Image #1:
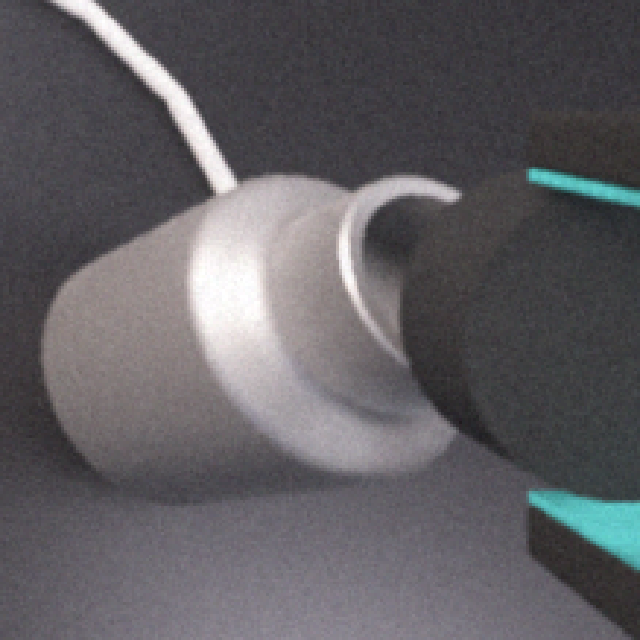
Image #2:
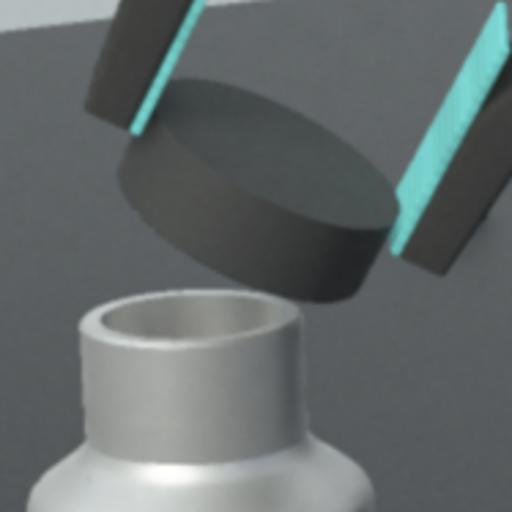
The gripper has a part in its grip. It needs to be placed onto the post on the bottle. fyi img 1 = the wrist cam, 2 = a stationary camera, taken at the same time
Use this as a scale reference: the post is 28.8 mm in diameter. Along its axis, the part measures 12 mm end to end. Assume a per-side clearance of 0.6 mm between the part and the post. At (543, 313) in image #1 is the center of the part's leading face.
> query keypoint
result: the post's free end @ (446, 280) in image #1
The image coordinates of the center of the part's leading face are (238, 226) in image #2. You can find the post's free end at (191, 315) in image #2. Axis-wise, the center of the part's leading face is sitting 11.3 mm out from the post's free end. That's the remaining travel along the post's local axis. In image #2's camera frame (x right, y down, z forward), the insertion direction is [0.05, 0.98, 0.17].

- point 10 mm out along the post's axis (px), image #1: (507, 261)
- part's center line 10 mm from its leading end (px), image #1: (611, 339)
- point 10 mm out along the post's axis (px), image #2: (187, 239)
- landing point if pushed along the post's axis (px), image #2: (242, 312)
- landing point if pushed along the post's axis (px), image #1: (470, 332)
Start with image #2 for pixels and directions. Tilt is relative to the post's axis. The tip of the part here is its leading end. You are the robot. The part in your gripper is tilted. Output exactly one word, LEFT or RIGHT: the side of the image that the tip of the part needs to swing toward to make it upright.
RIGHT
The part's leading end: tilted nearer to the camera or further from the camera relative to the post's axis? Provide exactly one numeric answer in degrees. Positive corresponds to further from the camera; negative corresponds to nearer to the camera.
+12
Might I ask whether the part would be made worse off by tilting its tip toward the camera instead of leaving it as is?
No
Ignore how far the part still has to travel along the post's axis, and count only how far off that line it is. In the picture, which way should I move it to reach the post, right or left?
left
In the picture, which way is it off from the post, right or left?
right
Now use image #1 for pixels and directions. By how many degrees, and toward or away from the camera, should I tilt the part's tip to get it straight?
17 degrees, toward the camera.
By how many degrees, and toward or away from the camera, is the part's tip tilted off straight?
17 degrees, away from the camera.
